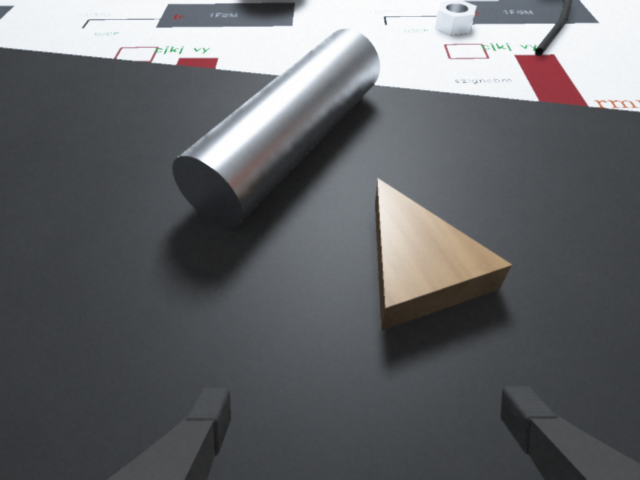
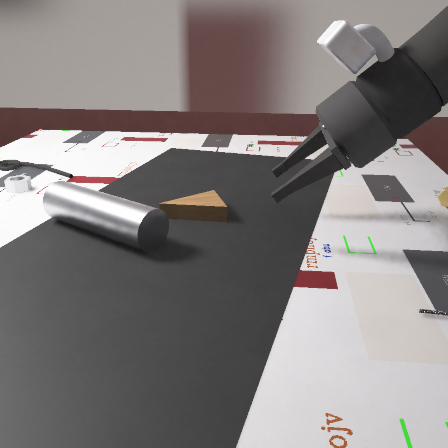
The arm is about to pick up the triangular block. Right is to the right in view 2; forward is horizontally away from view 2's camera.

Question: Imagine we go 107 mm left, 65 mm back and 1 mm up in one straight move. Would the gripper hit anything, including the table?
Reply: No
